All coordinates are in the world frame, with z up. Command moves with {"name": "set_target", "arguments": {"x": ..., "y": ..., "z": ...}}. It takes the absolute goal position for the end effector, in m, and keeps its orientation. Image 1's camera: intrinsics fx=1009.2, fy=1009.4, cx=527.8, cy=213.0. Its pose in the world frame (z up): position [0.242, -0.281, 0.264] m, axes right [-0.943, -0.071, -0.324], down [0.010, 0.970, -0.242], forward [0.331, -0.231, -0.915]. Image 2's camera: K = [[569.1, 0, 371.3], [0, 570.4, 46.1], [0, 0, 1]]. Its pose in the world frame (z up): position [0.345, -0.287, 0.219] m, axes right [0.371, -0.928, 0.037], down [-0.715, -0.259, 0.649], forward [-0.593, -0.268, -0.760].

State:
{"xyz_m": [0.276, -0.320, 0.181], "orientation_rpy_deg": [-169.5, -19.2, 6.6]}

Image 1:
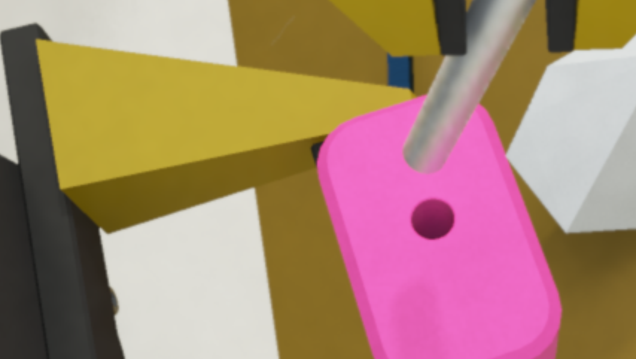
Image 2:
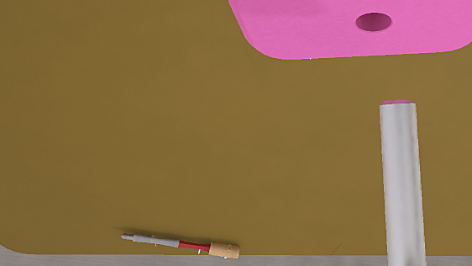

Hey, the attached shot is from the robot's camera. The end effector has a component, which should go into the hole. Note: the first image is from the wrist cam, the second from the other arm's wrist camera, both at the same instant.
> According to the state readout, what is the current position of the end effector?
[0.276, -0.320, 0.181]
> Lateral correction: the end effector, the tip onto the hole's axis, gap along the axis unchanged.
{"name": "set_target", "arguments": {"x": 0.276, "y": -0.317, "z": 0.181}}
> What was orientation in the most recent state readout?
[-169.5, -19.2, 6.6]
